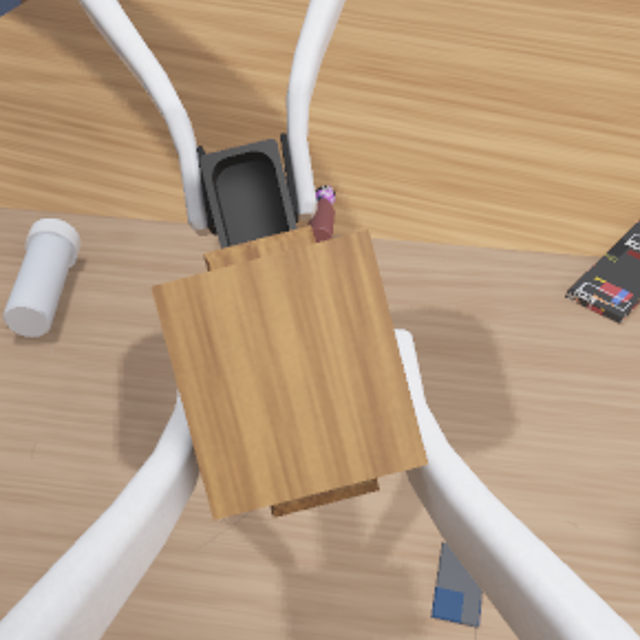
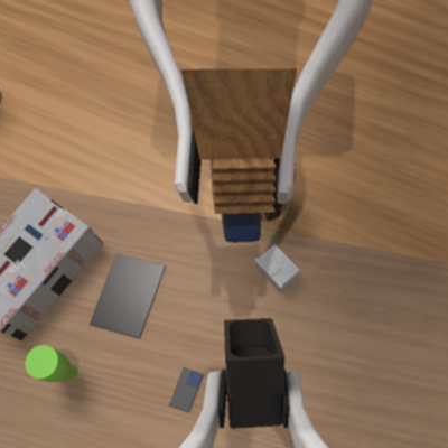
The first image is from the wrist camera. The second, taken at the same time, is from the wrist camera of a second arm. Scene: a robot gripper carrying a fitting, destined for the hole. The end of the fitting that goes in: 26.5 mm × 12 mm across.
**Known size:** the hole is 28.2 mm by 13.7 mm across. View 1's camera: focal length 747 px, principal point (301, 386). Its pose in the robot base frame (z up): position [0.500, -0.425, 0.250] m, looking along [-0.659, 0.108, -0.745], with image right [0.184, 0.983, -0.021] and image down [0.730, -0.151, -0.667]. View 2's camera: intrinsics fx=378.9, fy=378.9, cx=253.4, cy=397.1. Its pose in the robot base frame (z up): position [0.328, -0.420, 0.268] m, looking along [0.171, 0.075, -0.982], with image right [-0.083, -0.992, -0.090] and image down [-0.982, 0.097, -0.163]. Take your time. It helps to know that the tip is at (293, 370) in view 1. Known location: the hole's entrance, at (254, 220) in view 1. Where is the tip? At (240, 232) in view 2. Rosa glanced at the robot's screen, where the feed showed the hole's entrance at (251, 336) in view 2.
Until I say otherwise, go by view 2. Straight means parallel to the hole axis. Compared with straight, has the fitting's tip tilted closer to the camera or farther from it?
Farther from the camera.
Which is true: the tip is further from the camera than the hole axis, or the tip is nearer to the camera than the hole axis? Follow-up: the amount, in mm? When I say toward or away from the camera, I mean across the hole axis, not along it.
further, 30.8 mm
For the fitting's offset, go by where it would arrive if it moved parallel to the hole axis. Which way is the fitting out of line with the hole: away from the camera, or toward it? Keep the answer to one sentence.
It is out of line away from the camera.
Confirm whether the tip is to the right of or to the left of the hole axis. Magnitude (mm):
left, 2.7 mm
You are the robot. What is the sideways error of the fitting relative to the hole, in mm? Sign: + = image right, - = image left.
-2.7 mm
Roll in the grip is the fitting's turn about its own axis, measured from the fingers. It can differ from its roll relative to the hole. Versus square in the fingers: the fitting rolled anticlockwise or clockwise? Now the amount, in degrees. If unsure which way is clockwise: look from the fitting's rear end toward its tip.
anticlockwise, 13 deg
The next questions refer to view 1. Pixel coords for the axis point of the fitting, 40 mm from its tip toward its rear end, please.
(290, 375)
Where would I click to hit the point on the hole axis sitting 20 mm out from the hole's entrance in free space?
(249, 208)
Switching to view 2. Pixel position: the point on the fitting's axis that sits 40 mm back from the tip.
(235, 82)
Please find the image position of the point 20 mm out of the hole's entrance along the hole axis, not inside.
(250, 271)
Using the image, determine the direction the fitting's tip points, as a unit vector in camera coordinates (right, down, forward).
[0.01, 0.80, 0.60]
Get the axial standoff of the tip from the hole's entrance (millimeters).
25.5 mm
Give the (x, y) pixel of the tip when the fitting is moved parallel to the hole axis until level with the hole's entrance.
(242, 304)
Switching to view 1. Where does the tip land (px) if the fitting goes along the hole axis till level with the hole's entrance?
(292, 360)
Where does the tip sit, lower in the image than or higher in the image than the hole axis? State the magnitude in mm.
lower, 29.9 mm
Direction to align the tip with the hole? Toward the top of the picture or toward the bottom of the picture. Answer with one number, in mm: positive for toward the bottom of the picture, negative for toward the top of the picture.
-29.9
